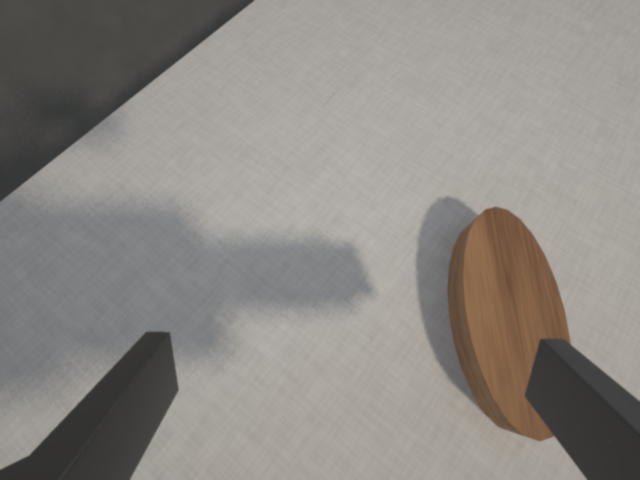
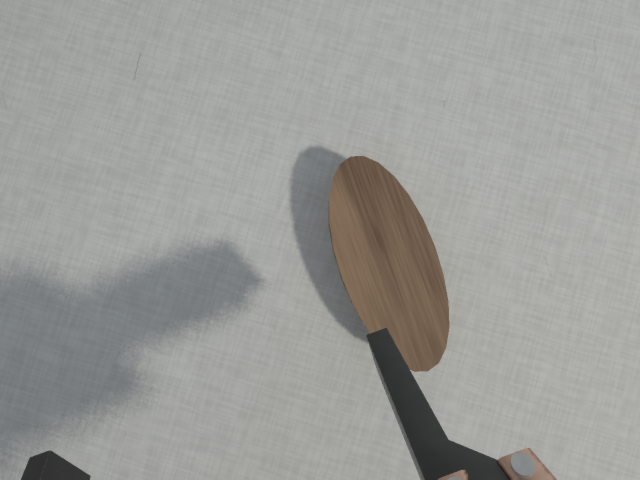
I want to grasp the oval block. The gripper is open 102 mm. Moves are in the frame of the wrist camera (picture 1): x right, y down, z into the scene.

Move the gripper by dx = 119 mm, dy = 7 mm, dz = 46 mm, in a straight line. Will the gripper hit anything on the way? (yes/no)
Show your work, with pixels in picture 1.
Path of the gripper's tip: [353, 365] to [622, 341]
Height above the table: 58 mm to 13 mm
After 112 mm, a finger hits the oval block at [473, 342].
Answer: yes
